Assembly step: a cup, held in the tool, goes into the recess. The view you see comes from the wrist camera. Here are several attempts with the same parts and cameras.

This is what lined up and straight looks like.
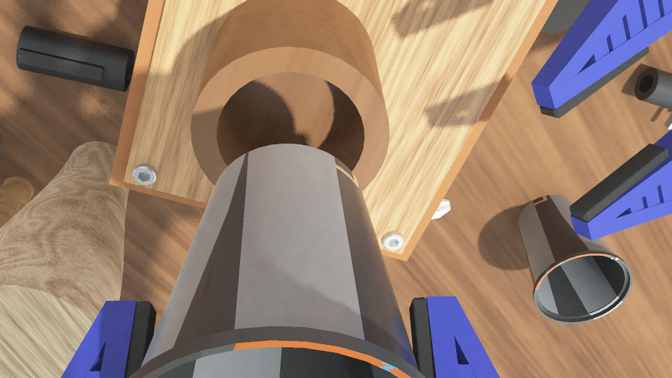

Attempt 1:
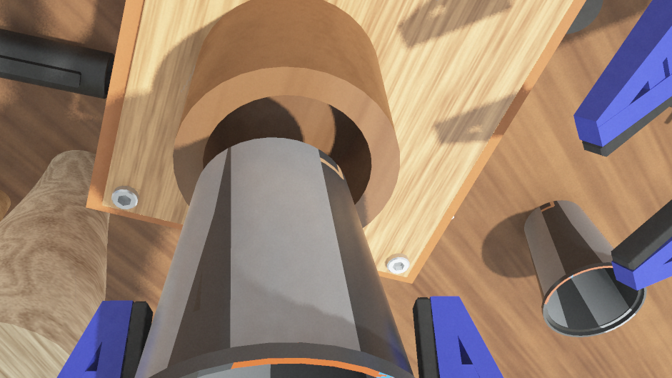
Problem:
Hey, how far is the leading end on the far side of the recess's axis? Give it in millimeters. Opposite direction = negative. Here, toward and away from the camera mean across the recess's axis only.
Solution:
2.5
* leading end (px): (272, 199)
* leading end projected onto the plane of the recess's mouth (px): (273, 179)

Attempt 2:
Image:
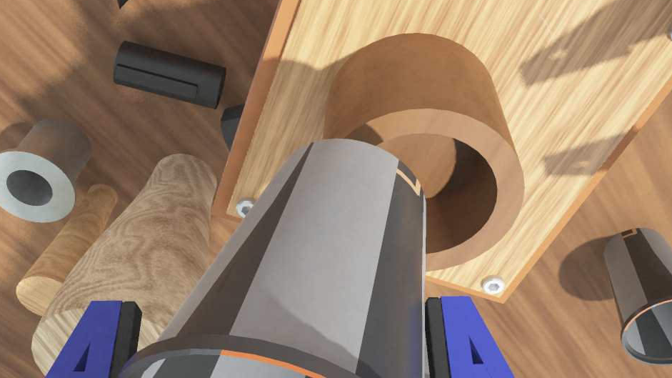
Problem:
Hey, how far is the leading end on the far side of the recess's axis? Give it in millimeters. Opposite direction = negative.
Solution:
-10.4
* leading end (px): (349, 201)
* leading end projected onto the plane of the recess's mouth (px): (351, 160)

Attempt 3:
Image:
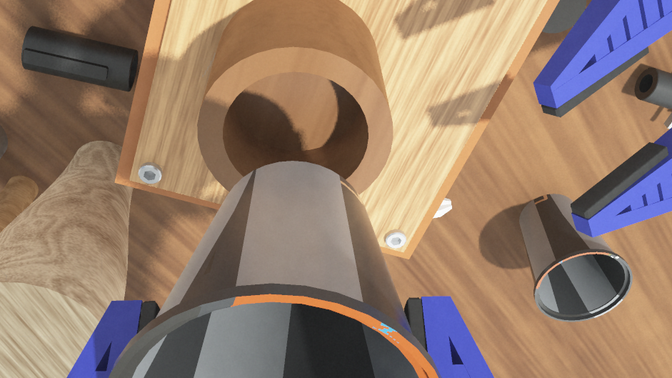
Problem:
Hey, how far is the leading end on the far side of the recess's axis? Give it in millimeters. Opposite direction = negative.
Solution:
3.6
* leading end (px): (294, 228)
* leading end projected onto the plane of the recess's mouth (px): (296, 151)

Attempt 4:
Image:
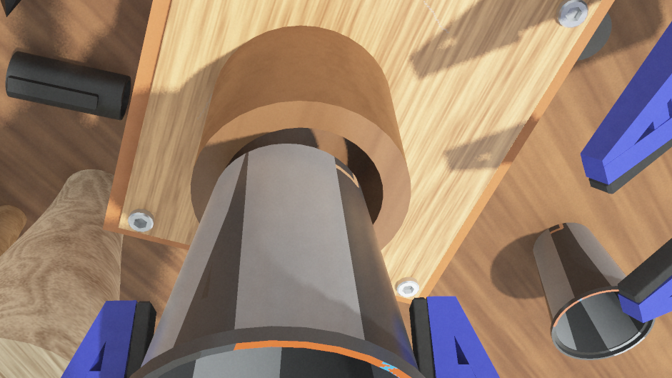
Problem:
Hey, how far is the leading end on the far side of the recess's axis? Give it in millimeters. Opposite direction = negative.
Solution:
-2.2
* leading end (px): (288, 207)
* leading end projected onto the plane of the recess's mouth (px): (289, 188)
